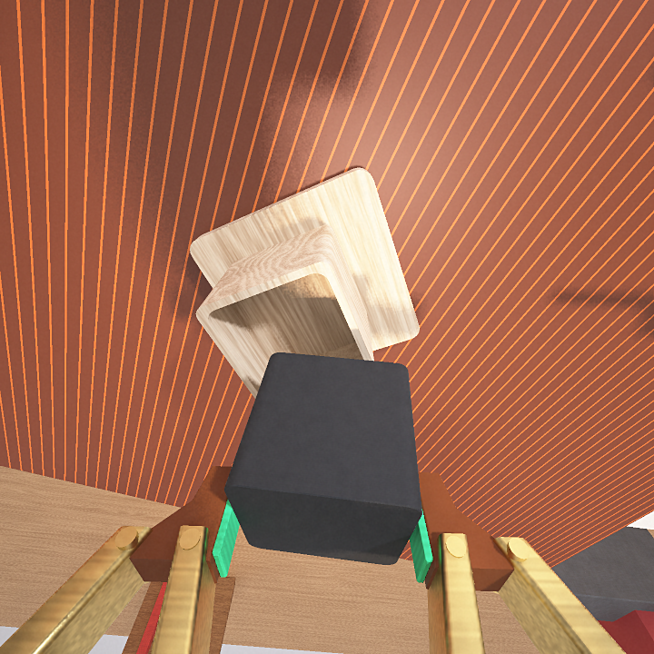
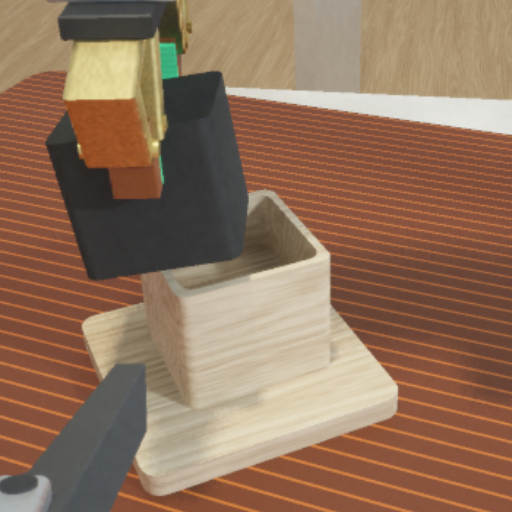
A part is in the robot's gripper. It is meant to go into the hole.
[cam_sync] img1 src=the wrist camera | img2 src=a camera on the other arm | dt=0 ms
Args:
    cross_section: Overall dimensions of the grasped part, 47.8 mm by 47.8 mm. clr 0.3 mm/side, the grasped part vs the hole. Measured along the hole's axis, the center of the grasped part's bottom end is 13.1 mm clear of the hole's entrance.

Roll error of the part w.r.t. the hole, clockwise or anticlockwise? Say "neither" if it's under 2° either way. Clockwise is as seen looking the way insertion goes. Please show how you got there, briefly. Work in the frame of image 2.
Across its leading end, its midline runs from (100, 246) to (246, 223)
Matched to the hole, that would run from (101, 259) to (241, 212)
So it's rolled about 24° clockwise
So: clockwise

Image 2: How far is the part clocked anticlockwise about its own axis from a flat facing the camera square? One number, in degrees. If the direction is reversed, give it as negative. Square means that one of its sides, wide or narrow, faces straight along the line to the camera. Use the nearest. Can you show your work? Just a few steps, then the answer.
Across its leading end, its midline runs from (100, 246) to (246, 223)
Square to the camera, that would run from (99, 254) to (245, 216)
So it's rolled about 13° clockwise
So: -13

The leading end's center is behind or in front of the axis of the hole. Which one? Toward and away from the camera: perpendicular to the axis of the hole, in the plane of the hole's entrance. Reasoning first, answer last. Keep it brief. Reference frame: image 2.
Image 2: leading end at (173, 235), hole at (228, 238)
Image 1: leading end at (336, 400), hole at (290, 344)
Let g be the gap along the axis, d the offset away from image 2's camera, and s the offset to the right in image 2
s ≈ -18.2 mm
In image 2 it looks 2.3 mm out along the axis: 0.85 g + 0.52 d + 0.02 s = 2.3
In image 1 it looks 21.5 mm across the axis (right is positive): -0.95 d - 0.33 s = 21.5
Solving: g = 13.1 mm, d = -16.3 mm
So: in front

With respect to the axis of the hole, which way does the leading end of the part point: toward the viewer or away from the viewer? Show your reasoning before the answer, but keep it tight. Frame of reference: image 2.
Leading end at (173, 235)
10 mm back along its center line: (165, 207)
If it were straight, that would be at (170, 208)
The difference has a component of 1.7 px away from the viewer
At about 1.56 px/mm, that's 1.7 / 1.56 = 1.1 mm
Its back end leans asin(1.1 / 10) = 6° that way, so its leading end points toward the viewer
So: toward

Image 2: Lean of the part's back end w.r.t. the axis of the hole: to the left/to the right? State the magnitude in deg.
8° left

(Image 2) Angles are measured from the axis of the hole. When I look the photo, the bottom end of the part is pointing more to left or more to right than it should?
right

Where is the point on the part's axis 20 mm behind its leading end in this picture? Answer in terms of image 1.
(330, 449)

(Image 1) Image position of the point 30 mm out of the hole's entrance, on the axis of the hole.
(278, 400)

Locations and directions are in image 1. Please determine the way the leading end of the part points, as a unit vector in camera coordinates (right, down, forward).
[0.10, -0.64, 0.76]

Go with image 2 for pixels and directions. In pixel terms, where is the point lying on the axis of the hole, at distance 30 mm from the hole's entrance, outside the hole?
(223, 160)

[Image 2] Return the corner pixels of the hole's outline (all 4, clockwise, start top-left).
(141, 222), (266, 193), (322, 255), (183, 292)

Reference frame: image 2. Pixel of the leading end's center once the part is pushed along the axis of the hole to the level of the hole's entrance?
(176, 269)

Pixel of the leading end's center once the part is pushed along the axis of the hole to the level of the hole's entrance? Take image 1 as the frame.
(336, 377)
